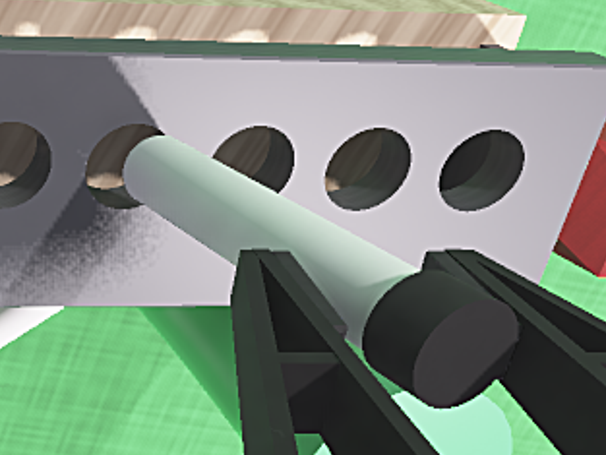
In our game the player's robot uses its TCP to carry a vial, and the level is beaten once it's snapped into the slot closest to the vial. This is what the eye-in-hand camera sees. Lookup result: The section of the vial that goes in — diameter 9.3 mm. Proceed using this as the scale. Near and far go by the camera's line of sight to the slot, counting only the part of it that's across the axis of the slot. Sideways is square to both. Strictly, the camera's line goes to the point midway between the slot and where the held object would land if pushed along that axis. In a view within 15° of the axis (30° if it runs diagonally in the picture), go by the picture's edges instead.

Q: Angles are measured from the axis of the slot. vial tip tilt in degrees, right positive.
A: -9
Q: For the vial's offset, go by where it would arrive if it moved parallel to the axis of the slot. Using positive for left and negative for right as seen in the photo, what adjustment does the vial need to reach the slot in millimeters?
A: +2 mm
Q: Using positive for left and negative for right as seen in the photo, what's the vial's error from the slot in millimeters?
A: -2 mm
